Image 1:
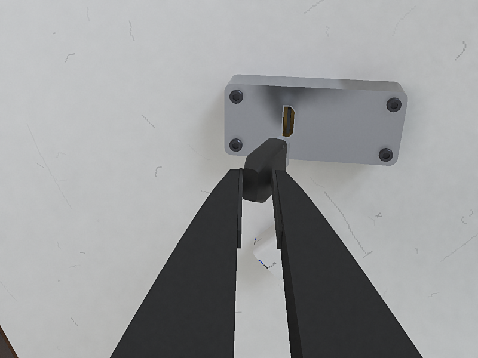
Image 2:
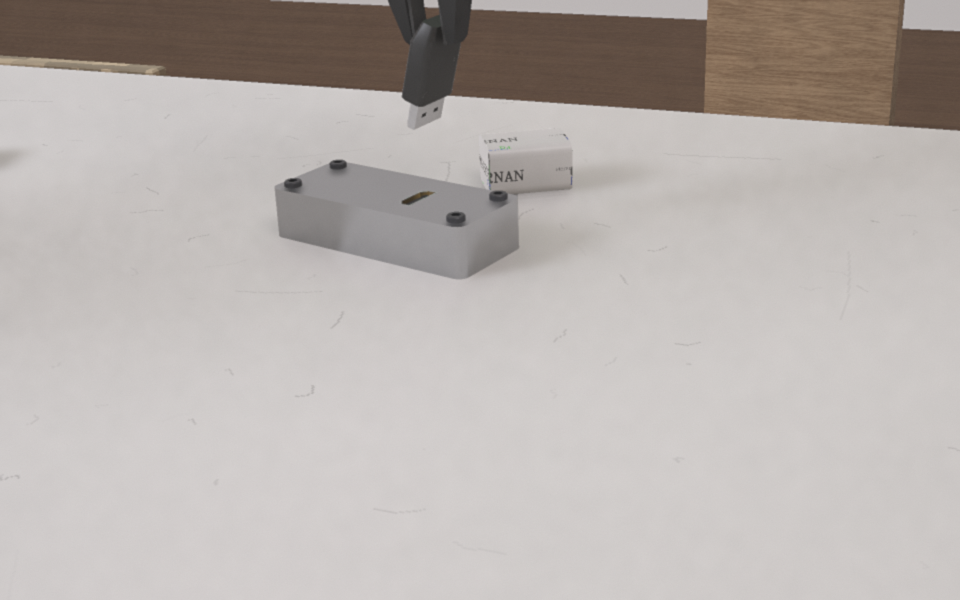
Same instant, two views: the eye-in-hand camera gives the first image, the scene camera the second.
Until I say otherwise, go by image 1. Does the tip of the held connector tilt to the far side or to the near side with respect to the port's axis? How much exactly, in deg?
0°
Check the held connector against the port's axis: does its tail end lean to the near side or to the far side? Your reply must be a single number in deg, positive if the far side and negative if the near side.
0
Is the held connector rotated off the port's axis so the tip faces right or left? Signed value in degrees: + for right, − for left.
17
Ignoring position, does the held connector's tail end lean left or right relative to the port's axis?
left
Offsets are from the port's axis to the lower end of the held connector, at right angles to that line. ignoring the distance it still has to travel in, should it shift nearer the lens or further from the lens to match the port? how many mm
nearer the lens, 4.7 mm
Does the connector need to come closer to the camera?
Yes.
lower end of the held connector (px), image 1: (284, 152)
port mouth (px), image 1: (288, 122)
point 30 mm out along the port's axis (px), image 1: (284, 147)
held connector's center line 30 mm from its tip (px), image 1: (255, 180)
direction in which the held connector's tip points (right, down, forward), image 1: [0.42, -0.37, 0.83]
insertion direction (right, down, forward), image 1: [0.14, -0.44, 0.89]
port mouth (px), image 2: (416, 197)
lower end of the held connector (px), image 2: (422, 121)
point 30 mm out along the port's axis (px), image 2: (411, 107)
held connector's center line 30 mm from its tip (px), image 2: (437, 34)
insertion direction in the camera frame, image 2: [0.03, 0.92, 0.40]
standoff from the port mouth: 24.2 mm
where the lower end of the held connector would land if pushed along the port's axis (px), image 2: (426, 193)
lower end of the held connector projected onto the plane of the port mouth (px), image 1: (287, 132)
